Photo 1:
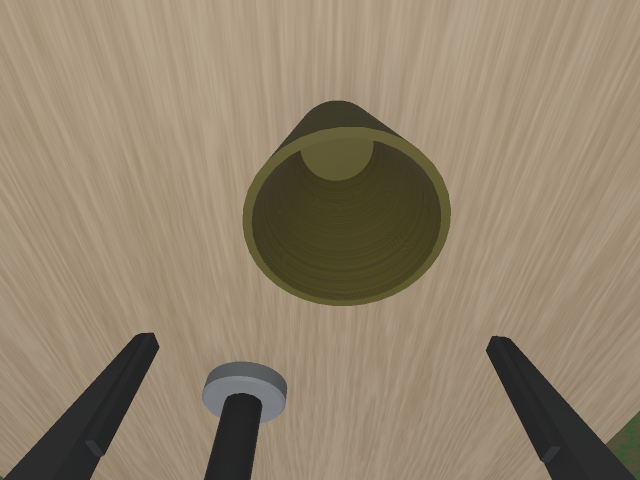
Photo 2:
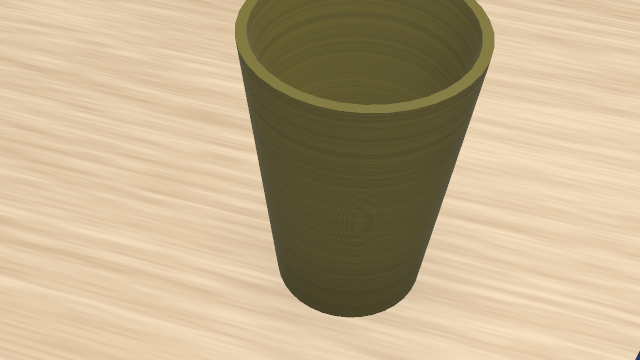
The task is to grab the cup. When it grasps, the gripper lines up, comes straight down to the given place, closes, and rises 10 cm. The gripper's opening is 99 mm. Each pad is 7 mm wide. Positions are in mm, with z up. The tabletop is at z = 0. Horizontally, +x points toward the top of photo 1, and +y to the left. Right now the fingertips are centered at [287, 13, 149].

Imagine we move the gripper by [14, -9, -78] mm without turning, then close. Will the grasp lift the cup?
Yes

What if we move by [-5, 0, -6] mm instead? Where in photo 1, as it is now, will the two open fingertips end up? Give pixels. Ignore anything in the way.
[170, 333] and [475, 336]

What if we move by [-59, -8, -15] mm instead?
[226, 403] and [453, 405]

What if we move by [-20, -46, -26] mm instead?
[313, 321] and [561, 323]

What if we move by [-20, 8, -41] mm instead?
[191, 293] and [417, 295]
